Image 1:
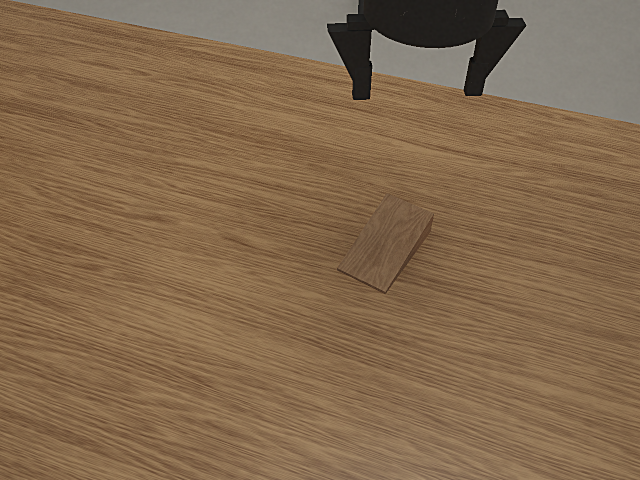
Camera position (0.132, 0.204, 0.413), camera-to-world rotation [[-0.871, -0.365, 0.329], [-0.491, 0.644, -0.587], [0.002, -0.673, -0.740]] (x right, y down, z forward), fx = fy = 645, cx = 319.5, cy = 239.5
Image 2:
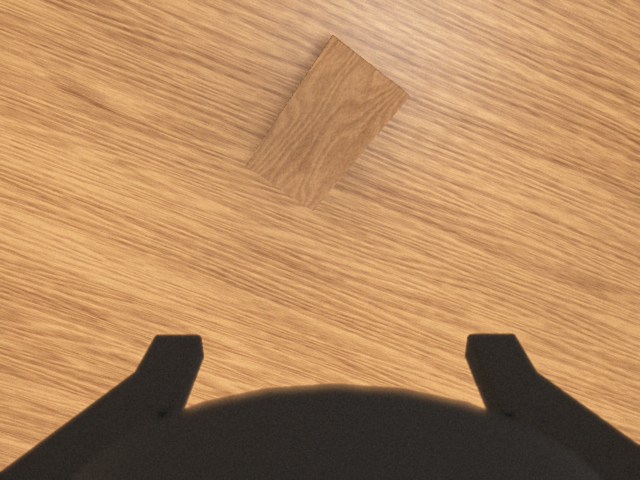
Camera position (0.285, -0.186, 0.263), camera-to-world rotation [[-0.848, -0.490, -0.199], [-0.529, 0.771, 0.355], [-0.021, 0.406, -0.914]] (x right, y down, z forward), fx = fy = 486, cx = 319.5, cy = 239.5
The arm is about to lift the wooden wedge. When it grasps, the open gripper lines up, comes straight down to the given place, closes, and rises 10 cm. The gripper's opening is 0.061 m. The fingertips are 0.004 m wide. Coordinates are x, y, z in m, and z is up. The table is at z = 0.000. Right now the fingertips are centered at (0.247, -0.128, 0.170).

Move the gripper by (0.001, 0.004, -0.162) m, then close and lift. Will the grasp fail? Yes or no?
Yes
